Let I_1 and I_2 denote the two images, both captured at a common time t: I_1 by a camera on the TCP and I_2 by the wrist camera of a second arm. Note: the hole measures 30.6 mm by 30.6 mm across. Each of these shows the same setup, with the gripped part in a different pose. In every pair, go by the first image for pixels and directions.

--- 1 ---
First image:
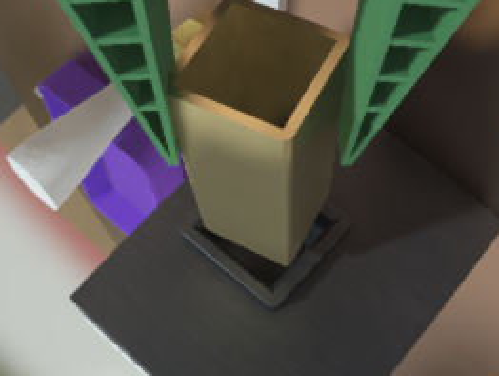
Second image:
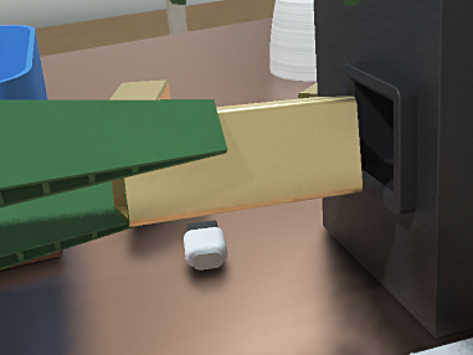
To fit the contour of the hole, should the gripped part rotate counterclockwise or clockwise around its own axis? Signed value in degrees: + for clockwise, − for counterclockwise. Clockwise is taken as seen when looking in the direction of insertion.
13.3
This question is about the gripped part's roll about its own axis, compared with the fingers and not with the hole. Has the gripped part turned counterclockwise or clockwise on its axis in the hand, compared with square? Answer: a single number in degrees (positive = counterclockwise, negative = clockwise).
-28.2
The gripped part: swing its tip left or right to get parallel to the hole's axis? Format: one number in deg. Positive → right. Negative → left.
-3.5
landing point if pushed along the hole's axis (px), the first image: [266, 221]
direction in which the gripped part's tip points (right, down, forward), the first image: [0.02, 0.25, 0.97]

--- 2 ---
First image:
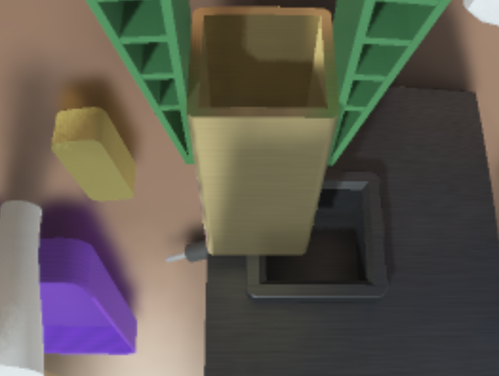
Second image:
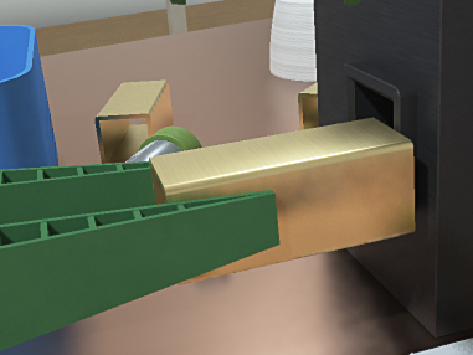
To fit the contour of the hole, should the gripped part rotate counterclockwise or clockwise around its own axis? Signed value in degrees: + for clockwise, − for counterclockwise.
0.7
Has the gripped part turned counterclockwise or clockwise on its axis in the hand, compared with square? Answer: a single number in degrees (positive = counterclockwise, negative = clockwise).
0.0
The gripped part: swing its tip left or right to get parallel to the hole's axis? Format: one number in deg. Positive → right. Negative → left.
1.5
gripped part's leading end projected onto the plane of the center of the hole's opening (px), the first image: [257, 210]
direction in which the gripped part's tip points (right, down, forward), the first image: [-0.04, 0.28, 0.96]
